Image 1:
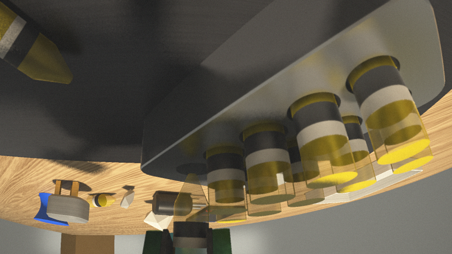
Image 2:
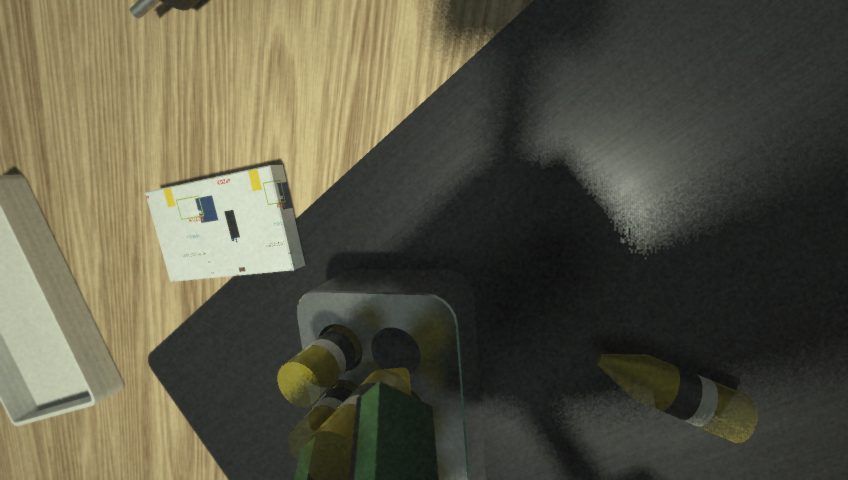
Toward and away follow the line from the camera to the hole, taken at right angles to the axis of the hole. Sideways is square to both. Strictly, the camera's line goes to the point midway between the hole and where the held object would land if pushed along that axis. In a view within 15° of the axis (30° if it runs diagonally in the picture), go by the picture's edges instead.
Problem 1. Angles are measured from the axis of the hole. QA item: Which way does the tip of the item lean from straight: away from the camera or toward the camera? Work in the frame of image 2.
The tip leans 4.0° away from the camera.
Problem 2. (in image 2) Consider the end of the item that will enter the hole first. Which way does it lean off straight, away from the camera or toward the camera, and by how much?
Away from the camera, 4.0°
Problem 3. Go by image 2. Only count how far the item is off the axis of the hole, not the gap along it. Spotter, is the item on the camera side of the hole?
No
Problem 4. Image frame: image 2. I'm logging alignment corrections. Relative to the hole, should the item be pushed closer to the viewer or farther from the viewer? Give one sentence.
It should be pushed closer to the viewer.
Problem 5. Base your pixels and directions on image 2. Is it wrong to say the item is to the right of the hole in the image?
No
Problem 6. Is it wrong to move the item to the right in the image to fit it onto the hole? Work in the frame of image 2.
Yes
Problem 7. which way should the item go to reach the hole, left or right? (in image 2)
left
